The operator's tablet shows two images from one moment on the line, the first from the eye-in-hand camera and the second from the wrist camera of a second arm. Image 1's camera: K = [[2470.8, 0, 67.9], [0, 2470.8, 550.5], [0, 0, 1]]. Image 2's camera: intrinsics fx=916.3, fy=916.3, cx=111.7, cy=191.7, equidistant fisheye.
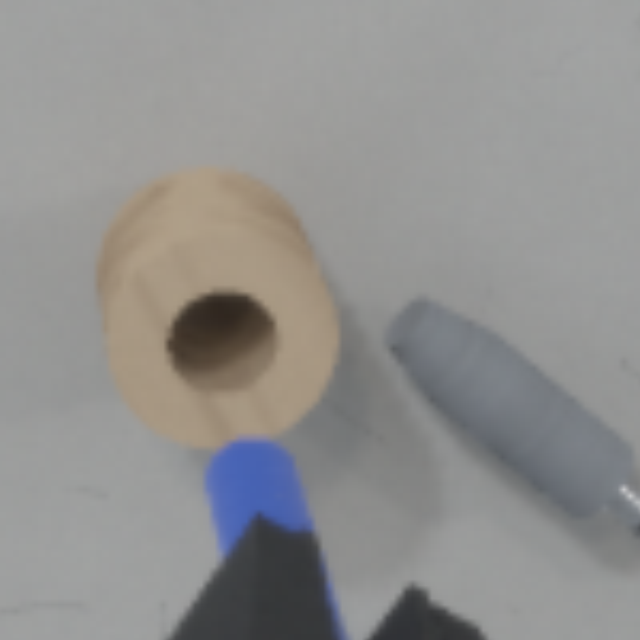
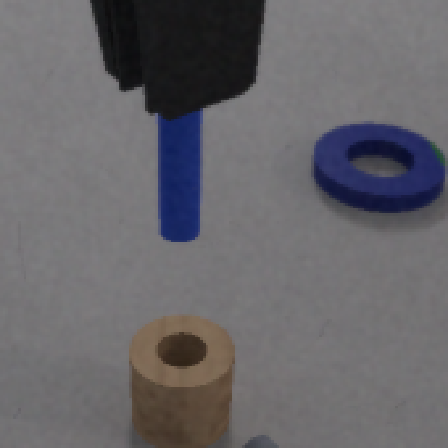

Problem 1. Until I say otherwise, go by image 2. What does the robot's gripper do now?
It's lined up and straight, so push it straight in.
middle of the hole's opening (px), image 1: [222, 343]
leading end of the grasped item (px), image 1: [251, 480]
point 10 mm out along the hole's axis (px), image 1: [234, 388]
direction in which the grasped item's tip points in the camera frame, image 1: [-0.04, -0.44, 0.90]
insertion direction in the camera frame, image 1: [-0.04, -0.44, 0.90]
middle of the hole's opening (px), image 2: [181, 349]
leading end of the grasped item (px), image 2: [179, 230]
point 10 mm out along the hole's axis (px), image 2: [182, 308]
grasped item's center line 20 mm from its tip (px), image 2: [179, 124]
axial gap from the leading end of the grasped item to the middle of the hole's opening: 27.2 mm
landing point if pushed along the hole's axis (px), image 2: [178, 349]
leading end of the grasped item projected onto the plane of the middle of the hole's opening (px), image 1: [216, 345]
